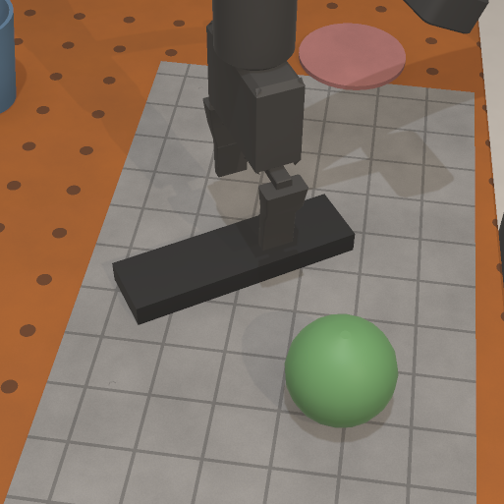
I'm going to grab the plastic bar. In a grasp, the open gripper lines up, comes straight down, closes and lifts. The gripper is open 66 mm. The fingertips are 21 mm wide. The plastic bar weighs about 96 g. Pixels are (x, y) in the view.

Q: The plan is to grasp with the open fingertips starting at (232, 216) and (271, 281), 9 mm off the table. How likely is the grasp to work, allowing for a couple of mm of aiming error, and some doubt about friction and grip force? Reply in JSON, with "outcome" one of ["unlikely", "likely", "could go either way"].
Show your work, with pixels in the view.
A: Way in: clear.
The fingers overlap it by 7 mm from their tips.
Width at the pads: 44 mm
Once gripped, the pads press on it head-on.
Weight: about 96 g
Center of mass: (235, 256), 12 mm horizontally from the middle of where it's gripped
The pads can hold that.
Answer: {"outcome": "likely"}
